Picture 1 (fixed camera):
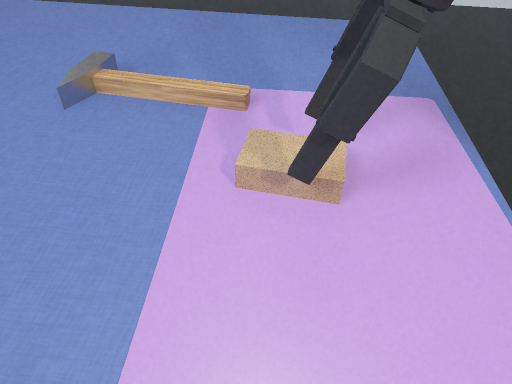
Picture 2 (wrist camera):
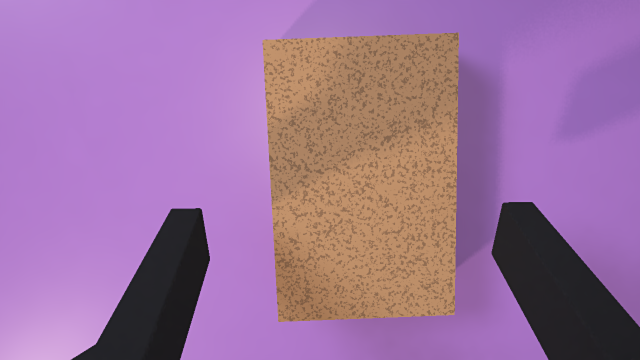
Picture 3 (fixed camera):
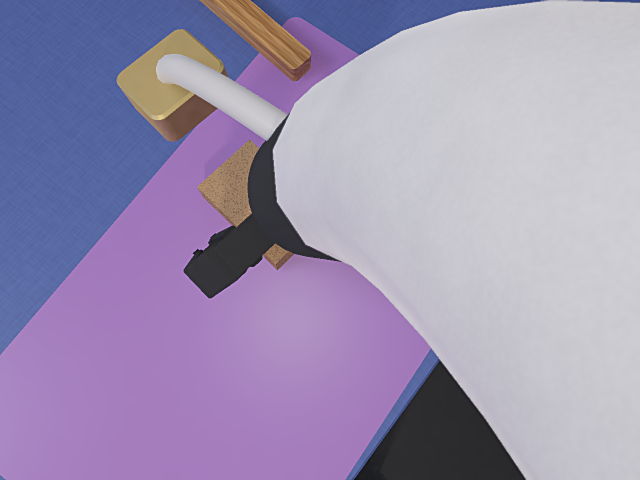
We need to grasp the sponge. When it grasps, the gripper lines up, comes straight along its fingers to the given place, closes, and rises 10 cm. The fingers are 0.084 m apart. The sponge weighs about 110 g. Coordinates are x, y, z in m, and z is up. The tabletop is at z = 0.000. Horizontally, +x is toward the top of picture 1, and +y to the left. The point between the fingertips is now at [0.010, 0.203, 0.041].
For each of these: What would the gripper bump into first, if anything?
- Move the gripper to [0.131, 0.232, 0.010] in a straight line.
The sponge
